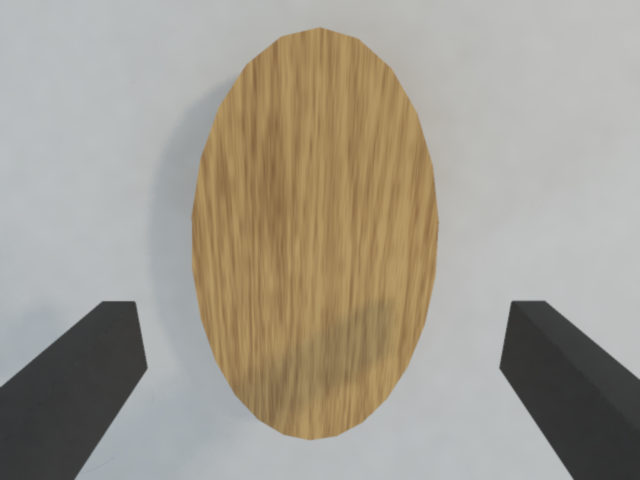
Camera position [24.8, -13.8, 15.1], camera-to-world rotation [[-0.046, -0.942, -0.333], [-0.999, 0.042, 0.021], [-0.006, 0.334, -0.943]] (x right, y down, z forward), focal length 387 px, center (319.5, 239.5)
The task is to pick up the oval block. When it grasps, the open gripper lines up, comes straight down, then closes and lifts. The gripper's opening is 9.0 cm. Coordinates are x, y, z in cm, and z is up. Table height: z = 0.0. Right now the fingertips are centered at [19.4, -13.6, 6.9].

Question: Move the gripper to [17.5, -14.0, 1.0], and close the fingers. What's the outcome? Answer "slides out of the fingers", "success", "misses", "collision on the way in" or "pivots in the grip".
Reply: collision on the way in

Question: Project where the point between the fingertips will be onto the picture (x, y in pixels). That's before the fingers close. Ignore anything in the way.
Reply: [335, 293]
